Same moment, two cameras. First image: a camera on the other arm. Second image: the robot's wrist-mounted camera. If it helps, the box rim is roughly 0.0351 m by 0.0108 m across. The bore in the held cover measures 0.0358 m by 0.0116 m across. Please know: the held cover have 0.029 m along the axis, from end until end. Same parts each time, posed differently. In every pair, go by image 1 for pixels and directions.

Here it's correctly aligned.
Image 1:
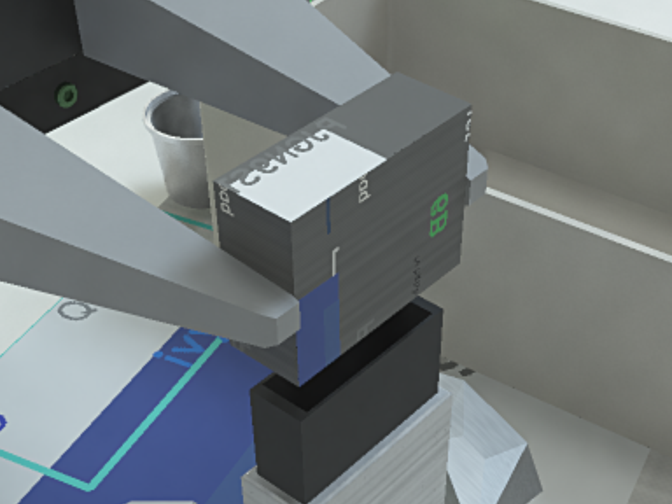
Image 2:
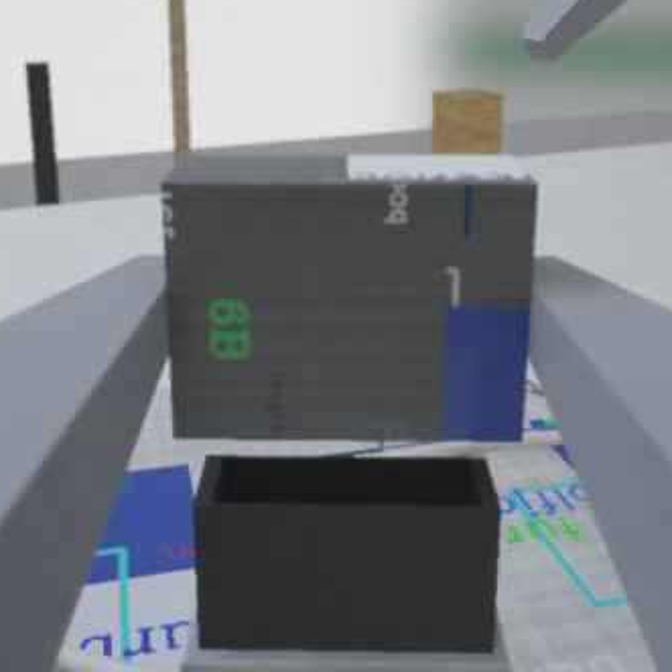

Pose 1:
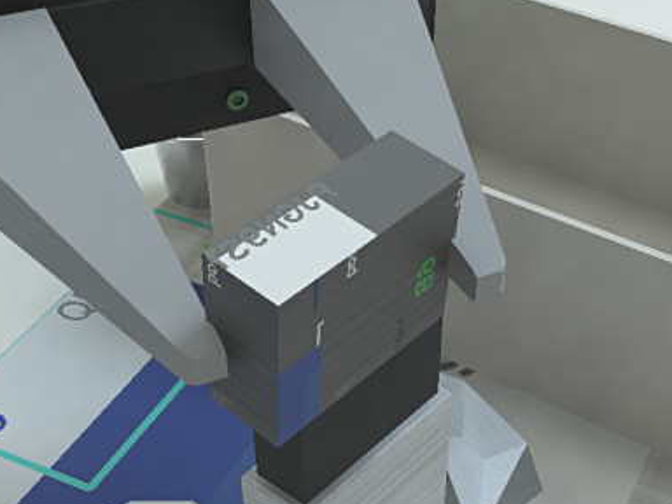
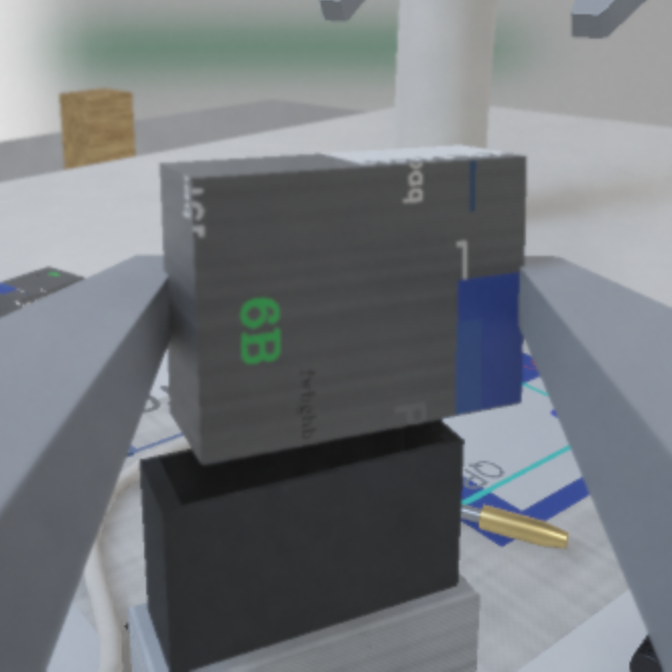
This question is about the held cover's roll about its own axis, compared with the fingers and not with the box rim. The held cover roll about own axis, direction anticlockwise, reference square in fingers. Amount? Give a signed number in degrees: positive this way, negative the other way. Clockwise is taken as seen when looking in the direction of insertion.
+24
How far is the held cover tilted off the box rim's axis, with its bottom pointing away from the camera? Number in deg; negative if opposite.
+5
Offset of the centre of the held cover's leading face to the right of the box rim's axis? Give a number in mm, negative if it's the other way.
-3.0
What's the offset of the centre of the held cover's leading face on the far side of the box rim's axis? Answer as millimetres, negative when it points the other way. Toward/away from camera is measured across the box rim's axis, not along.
-5.2
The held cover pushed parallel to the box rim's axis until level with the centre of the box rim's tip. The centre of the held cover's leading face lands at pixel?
x=331, y=369

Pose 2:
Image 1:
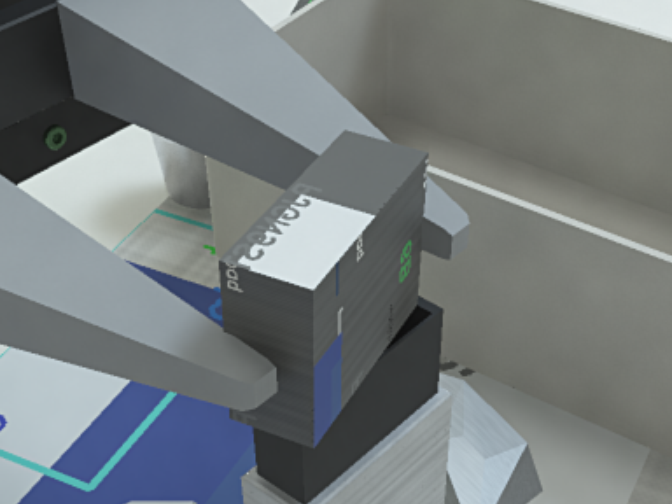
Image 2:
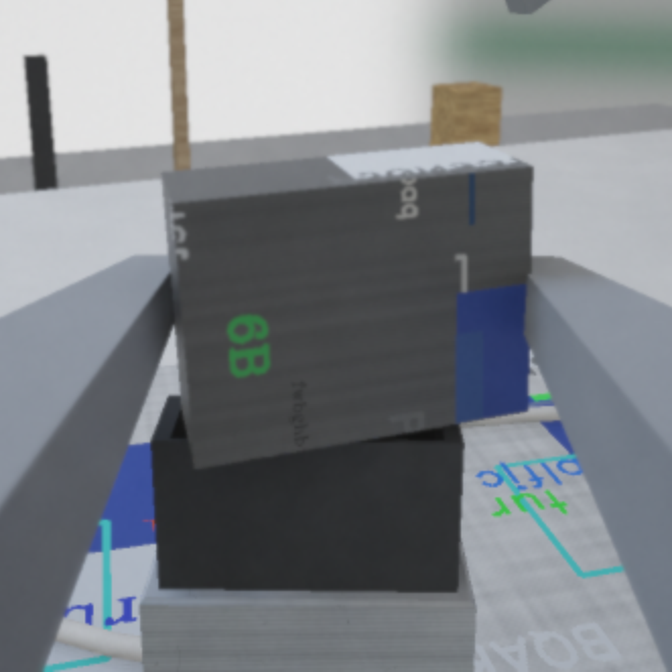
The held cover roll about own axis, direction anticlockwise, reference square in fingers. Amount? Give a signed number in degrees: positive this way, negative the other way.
+15
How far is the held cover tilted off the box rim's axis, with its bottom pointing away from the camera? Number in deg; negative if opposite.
-2
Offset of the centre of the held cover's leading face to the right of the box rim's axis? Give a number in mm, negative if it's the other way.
-3.4
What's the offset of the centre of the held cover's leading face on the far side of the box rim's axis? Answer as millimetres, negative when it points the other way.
-3.7
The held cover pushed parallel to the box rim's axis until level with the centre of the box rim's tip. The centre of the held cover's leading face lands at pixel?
x=329, y=363
